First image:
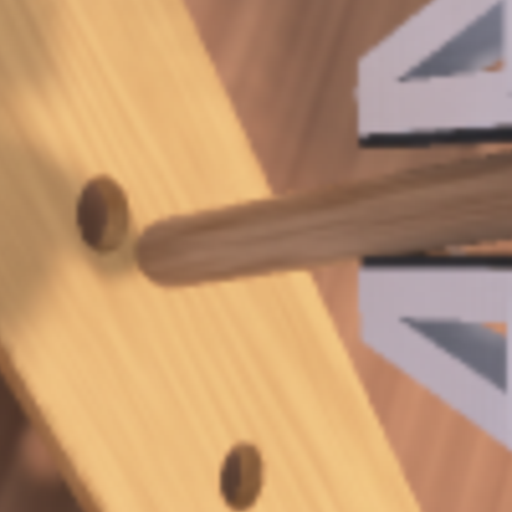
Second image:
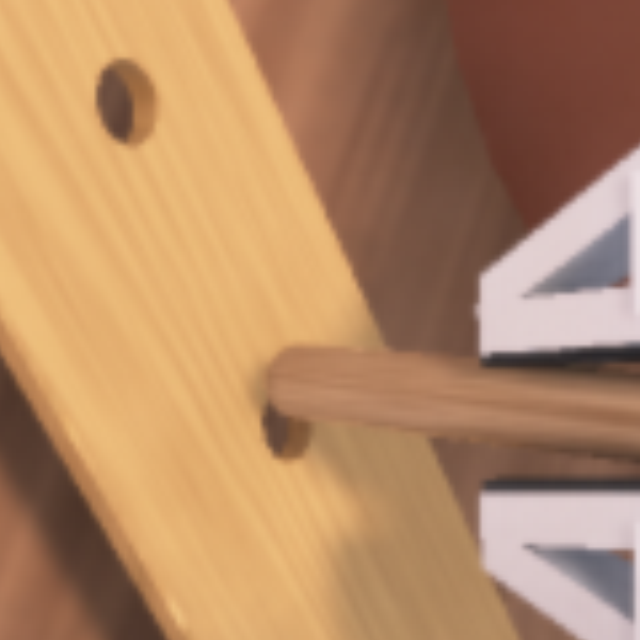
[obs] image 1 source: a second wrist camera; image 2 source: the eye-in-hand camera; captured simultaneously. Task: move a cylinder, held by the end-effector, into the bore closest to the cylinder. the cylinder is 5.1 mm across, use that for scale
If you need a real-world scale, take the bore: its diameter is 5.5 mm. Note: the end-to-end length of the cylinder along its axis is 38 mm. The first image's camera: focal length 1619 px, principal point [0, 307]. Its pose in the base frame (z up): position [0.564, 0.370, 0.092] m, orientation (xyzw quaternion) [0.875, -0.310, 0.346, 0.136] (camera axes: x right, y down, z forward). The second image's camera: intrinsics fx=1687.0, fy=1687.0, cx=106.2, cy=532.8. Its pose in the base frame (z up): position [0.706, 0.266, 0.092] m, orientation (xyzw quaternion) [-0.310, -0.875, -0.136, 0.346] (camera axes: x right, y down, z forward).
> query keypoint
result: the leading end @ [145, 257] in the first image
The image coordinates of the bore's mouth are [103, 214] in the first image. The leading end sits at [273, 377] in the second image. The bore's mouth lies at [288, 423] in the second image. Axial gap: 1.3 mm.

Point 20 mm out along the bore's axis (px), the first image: [343, 208]
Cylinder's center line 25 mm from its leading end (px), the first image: [453, 205]
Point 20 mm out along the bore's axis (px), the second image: [535, 415]
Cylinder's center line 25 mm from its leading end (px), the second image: [600, 414]
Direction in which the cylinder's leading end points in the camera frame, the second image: [-0.70, -0.15, 0.70]
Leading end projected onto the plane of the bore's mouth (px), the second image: [260, 378]
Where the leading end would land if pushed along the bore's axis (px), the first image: [132, 257]
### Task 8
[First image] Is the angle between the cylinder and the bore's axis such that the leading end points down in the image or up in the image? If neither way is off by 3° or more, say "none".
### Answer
Down
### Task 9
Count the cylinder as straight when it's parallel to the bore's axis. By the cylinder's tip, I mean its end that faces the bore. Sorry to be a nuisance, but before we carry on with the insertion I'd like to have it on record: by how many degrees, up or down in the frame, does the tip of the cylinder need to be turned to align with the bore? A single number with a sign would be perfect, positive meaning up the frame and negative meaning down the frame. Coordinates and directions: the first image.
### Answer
+7°
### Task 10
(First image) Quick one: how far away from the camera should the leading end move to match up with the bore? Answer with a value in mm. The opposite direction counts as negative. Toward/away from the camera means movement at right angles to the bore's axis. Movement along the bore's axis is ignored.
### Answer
-3
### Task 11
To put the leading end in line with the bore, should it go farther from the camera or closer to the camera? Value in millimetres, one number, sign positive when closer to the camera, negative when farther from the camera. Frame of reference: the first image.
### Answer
3
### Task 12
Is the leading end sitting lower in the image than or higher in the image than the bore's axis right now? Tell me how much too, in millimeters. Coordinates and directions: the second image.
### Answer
Higher, 3 mm
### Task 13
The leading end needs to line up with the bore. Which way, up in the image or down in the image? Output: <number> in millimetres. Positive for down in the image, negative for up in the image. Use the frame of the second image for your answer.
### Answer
3
